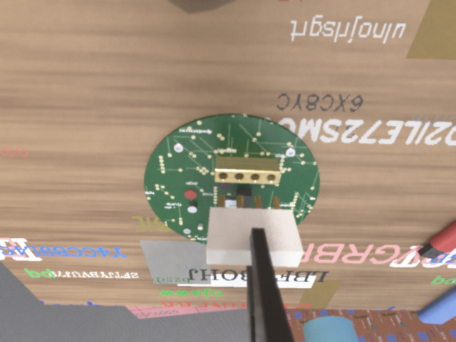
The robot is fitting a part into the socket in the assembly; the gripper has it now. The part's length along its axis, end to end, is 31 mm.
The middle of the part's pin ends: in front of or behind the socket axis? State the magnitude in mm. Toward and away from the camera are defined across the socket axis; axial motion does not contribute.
0.0 mm
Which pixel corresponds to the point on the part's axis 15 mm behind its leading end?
[250, 223]
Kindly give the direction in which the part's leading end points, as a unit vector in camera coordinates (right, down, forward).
[0.01, -0.61, 0.79]
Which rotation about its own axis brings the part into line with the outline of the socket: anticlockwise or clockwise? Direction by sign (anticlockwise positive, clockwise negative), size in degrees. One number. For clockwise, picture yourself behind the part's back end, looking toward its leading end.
0
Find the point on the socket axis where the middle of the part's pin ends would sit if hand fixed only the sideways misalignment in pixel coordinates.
[248, 197]
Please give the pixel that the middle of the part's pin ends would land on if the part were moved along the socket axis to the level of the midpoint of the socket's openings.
[247, 177]
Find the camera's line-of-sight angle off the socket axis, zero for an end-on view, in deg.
39°
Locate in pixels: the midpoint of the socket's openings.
[247, 177]
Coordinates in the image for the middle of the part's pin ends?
[248, 197]
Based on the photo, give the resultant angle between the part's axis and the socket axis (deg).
0°
